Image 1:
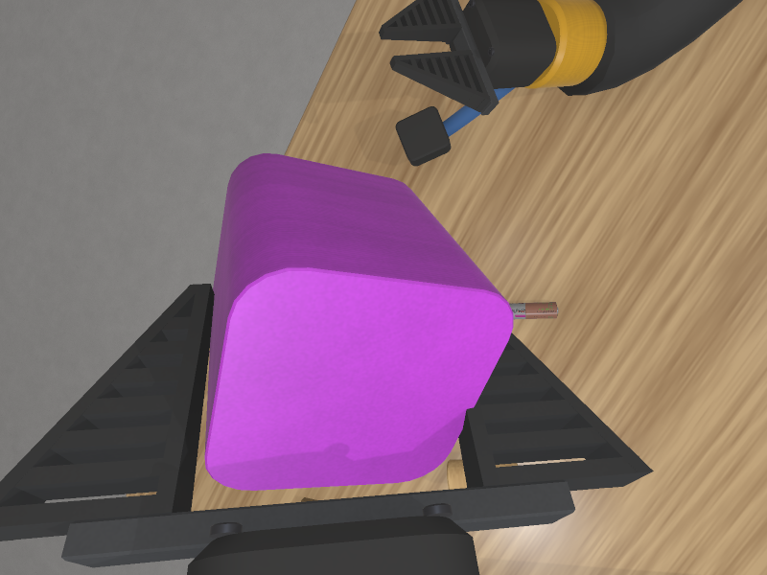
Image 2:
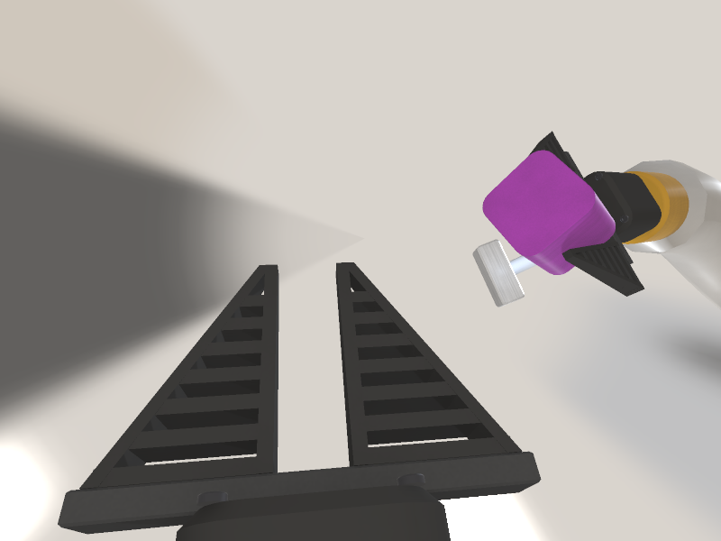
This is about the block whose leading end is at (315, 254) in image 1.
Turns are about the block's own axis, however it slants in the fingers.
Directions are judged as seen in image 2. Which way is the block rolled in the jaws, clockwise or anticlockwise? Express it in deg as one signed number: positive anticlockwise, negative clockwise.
15
